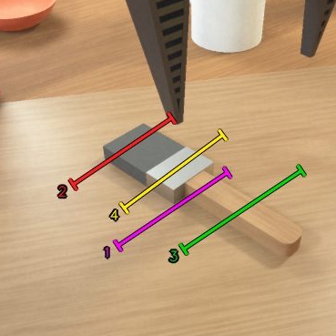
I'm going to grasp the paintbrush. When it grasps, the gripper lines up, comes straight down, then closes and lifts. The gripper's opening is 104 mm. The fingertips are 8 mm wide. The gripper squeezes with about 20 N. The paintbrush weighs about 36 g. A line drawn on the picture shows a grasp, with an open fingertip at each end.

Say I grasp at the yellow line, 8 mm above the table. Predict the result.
It's held firmly, and lifts cleanly.
